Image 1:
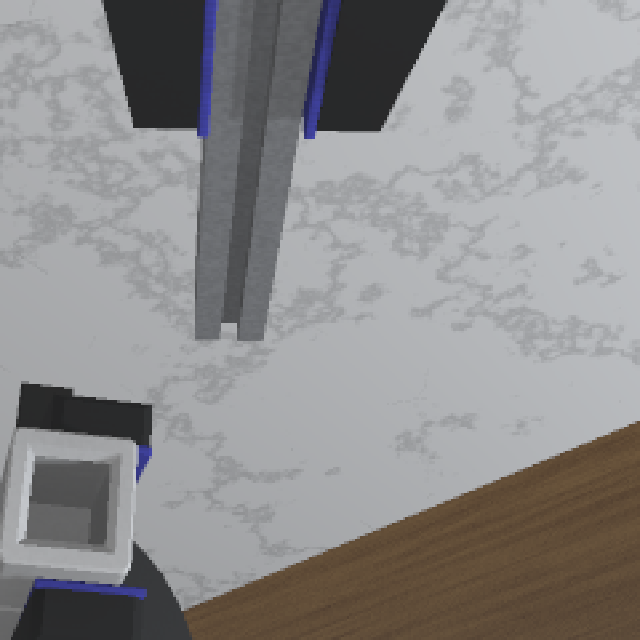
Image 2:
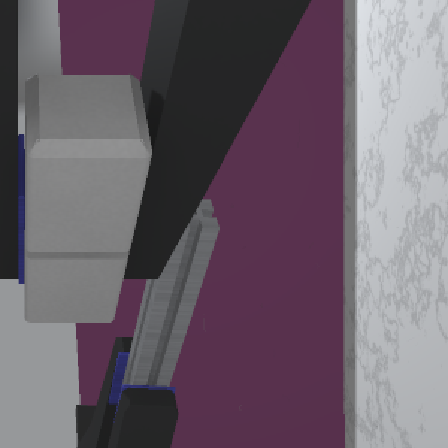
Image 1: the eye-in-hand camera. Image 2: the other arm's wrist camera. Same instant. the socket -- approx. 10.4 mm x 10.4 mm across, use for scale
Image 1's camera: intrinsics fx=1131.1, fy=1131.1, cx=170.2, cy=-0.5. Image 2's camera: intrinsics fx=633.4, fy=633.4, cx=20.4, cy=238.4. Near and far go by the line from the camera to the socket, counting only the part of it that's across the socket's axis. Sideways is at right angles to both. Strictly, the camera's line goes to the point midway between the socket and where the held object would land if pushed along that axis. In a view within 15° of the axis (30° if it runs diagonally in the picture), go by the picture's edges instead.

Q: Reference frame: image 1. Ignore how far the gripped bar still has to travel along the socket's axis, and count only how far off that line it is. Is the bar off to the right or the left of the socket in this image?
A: The right
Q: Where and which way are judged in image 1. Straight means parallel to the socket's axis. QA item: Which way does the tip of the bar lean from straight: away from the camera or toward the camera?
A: The tip leans 6° away from the camera.
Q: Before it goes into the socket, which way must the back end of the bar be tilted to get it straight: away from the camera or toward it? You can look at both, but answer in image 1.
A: The back end must be tilted 6° away from the camera.
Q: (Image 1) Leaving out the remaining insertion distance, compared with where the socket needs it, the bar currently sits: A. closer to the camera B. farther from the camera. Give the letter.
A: B
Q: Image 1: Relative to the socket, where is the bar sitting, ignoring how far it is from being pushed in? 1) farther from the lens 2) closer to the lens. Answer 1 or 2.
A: 1
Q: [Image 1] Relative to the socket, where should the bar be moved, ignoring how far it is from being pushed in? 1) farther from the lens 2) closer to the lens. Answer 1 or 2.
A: 2
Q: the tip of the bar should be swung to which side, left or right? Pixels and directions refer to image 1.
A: left
